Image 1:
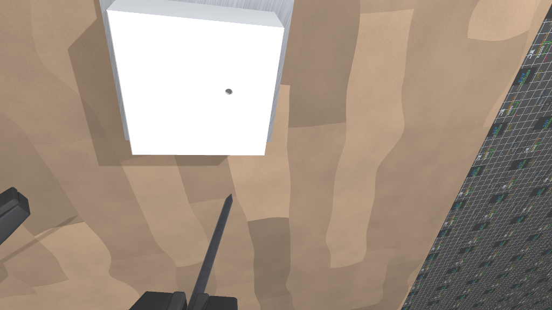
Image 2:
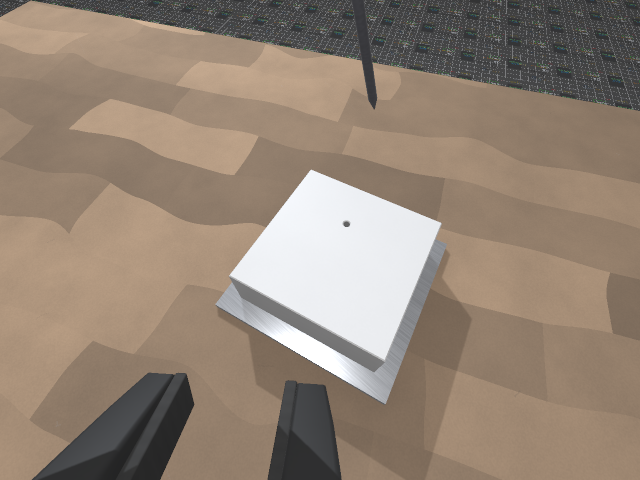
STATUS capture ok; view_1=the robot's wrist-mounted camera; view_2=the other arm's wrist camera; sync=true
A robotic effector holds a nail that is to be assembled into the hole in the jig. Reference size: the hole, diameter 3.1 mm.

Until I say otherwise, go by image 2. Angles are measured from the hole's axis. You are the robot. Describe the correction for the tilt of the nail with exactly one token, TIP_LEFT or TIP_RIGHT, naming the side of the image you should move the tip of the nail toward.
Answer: TIP_LEFT
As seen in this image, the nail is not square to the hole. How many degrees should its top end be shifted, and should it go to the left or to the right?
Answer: 14 degrees, to the right
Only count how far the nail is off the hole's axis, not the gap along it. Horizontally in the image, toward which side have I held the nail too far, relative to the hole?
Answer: The right.
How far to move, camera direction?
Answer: 4 mm away from the camera.
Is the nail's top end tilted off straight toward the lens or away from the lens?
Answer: Toward the lens, 11 degrees.
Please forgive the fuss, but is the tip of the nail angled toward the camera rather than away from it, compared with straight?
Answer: No
